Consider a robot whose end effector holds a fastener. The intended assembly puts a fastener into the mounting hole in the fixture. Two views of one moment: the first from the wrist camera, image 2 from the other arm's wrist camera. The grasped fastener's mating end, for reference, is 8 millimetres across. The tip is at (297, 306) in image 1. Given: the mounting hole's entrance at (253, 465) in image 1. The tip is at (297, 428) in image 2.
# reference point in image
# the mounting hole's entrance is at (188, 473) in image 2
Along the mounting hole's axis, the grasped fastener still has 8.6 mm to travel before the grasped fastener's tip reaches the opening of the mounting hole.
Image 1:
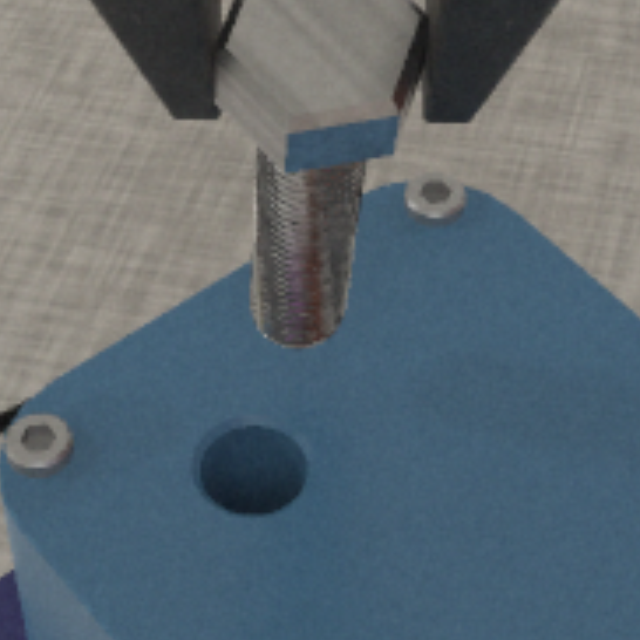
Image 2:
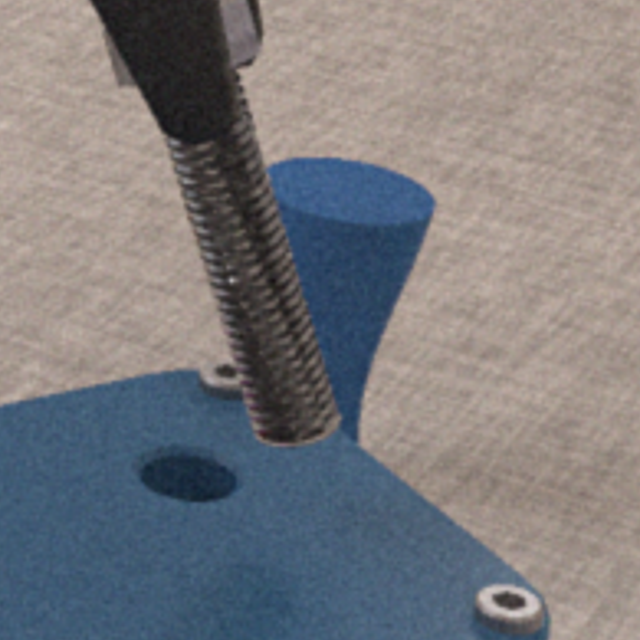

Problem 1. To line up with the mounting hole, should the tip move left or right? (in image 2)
left
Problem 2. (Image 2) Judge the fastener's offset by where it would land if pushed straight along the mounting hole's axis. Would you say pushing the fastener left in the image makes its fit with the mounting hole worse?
No
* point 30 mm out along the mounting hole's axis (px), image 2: (200, 188)
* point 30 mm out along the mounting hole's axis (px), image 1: (247, 222)
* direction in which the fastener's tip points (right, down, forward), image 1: [-0.07, 0.44, 0.89]
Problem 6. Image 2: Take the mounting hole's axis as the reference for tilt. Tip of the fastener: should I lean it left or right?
Left.
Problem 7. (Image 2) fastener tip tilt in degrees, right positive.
17
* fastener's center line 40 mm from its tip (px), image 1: (320, 69)
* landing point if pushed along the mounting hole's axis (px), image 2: (293, 508)
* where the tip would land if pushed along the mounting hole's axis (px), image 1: (297, 370)
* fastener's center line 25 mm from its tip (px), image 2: (226, 188)
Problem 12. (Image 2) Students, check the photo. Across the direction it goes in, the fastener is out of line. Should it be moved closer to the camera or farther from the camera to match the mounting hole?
Farther
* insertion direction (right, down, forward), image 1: [-0.03, 0.68, 0.73]
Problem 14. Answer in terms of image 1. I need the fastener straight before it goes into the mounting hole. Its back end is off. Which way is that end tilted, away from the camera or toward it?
Toward the camera.
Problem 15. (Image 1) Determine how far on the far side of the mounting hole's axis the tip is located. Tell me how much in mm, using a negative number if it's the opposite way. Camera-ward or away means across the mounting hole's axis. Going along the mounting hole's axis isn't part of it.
+9.7
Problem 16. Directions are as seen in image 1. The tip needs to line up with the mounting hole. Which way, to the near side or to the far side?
near side
